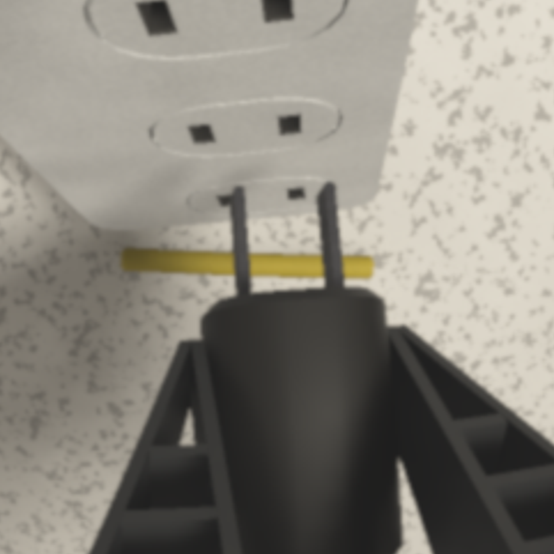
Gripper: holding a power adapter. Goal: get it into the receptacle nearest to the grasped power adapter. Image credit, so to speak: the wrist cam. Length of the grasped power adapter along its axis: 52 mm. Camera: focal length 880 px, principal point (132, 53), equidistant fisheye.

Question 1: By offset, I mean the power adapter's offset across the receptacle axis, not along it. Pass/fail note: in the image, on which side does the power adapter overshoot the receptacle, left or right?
Right

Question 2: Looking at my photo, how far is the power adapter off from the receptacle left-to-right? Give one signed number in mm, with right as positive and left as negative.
+4.3 mm

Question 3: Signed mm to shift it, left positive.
4.3 mm

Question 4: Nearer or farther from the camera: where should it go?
nearer

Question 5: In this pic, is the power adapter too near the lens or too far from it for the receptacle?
Too far

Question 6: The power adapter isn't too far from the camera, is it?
Yes, it is.
